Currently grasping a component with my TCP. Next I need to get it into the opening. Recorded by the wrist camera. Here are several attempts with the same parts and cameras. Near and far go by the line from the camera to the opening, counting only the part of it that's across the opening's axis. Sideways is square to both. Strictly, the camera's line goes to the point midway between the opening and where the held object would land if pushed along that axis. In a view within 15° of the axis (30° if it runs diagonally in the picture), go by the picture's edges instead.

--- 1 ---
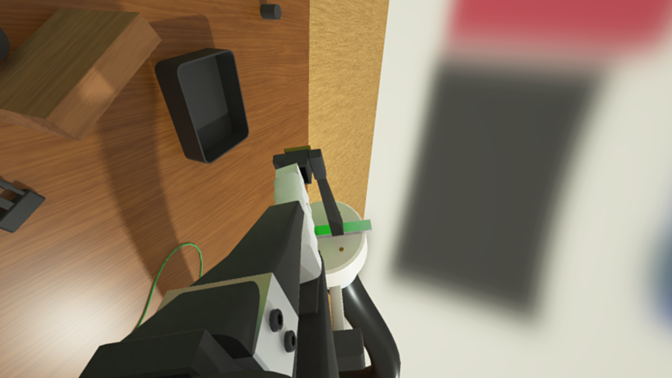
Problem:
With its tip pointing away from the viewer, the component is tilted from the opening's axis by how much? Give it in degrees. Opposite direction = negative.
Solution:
8.4

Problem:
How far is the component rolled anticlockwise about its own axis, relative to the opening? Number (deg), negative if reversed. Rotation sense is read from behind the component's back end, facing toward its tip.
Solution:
6.0

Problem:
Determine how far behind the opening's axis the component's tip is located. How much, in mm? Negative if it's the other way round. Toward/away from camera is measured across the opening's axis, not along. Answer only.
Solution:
-13.4

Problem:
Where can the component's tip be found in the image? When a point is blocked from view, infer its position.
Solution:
[289, 175]

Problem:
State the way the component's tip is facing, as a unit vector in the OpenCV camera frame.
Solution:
[-0.18, -0.51, 0.84]

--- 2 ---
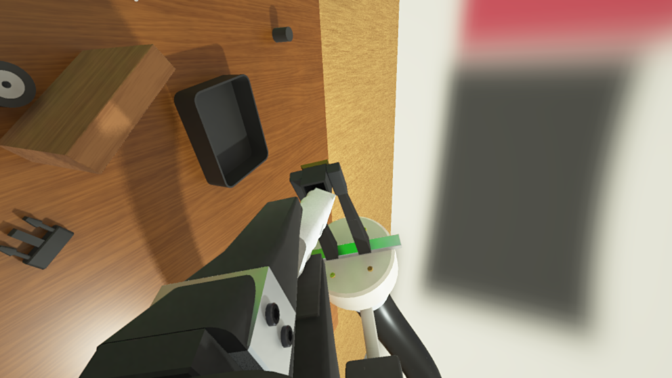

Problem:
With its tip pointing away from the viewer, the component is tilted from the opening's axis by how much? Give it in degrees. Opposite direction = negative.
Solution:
18.6

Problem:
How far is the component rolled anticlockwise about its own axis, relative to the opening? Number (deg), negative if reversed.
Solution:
-29.8

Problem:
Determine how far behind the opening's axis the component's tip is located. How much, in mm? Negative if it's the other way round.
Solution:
1.8

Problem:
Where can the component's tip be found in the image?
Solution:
[323, 200]

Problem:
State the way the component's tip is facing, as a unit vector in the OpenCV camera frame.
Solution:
[0.16, -0.26, 0.95]

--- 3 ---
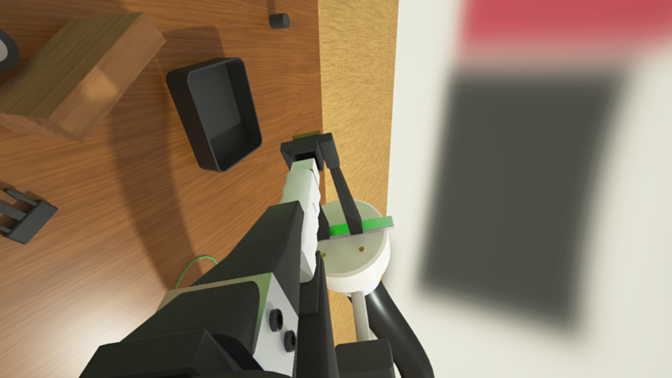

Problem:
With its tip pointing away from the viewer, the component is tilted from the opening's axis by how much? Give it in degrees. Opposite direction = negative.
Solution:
0.0

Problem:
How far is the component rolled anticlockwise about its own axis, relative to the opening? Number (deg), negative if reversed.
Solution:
0.0

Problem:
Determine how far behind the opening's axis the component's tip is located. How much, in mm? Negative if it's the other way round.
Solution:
0.1

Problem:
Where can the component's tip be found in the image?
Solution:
[306, 169]

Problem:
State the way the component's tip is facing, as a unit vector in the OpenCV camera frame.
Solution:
[0.00, -0.57, 0.82]

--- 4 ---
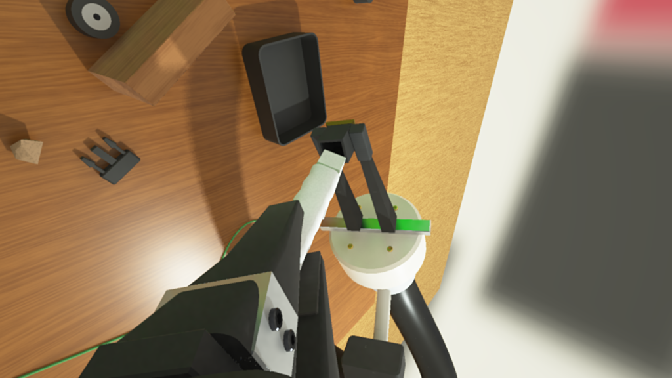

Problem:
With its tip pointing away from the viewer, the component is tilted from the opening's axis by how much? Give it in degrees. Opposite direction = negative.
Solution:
-1.7

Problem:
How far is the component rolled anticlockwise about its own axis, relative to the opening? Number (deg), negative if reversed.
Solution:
-29.2

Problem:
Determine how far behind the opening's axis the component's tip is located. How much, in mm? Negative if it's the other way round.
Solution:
1.0

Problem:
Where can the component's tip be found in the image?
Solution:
[332, 161]

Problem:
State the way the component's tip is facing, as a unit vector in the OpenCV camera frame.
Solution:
[0.28, -0.63, 0.73]

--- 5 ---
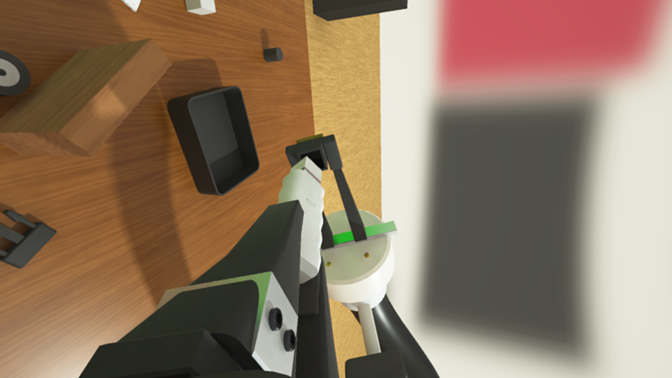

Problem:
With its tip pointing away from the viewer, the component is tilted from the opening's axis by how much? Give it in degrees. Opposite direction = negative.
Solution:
-6.9

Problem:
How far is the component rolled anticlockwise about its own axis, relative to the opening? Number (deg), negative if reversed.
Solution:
26.4

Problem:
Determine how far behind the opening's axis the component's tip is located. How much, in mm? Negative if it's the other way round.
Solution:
-1.0

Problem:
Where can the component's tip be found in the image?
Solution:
[306, 169]

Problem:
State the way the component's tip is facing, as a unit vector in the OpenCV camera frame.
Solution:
[0.00, -0.57, 0.82]

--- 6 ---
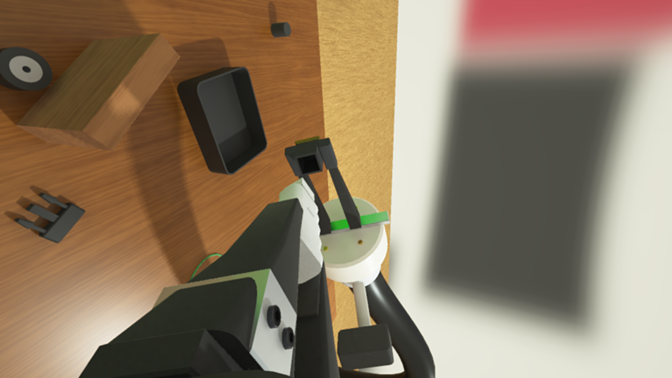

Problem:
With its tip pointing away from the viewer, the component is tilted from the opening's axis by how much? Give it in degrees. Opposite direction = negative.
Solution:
14.4

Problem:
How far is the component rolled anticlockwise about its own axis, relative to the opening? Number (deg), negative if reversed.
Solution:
15.8

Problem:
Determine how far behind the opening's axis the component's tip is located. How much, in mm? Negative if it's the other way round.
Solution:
1.3

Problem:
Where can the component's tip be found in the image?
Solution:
[299, 190]

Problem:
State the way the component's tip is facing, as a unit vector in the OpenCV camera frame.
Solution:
[-0.10, -0.36, 0.93]

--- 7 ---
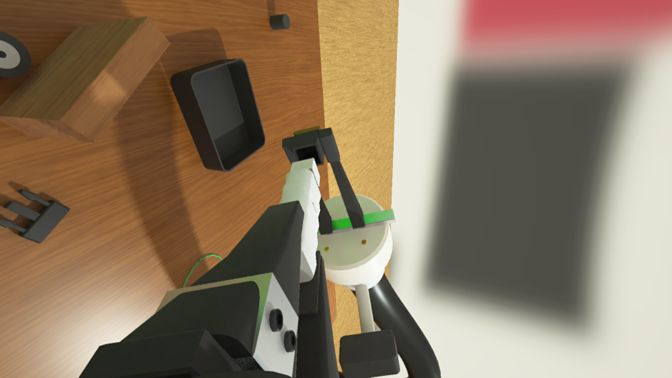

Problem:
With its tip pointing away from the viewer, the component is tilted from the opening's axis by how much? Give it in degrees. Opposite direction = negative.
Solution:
0.0

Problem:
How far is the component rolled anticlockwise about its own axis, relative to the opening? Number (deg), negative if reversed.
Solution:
0.0

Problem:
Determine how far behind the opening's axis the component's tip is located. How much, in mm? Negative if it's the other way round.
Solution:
0.0

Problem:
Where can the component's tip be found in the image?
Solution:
[306, 169]

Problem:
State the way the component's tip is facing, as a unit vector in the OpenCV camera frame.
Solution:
[0.00, -0.57, 0.82]

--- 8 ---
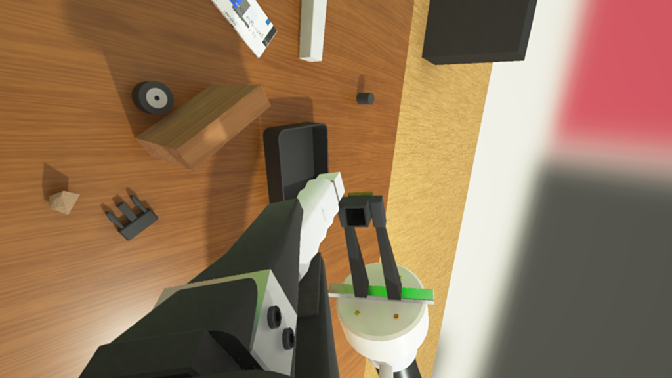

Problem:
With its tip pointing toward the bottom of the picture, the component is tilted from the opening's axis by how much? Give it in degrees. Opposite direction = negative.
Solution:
-5.4

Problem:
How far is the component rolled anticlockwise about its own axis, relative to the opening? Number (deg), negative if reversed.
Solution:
3.5

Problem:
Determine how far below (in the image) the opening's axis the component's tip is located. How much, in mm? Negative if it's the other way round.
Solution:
-31.1

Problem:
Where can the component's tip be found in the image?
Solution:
[332, 182]

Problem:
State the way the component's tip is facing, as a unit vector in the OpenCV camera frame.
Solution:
[0.27, -0.44, 0.86]
